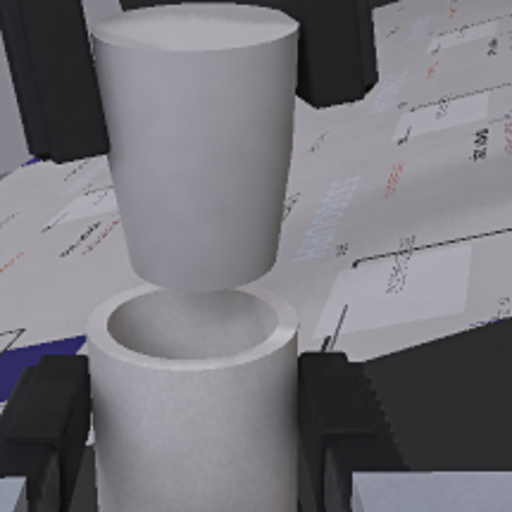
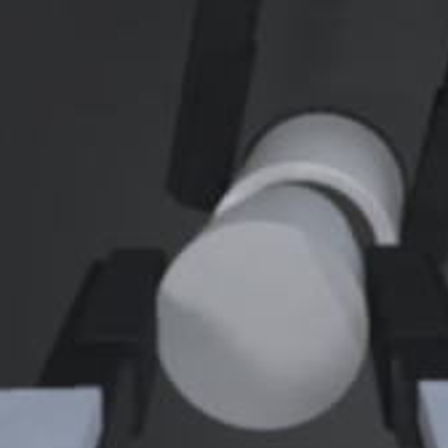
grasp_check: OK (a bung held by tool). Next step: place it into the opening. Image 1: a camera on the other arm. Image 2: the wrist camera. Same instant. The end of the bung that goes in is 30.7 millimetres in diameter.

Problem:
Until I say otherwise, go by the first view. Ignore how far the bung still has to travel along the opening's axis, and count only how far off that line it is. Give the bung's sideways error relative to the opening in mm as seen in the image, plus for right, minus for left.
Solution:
+2 mm
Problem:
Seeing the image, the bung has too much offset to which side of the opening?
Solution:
The right
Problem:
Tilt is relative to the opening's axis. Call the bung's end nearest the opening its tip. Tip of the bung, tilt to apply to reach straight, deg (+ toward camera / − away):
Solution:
4.7°
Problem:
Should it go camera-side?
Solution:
No.
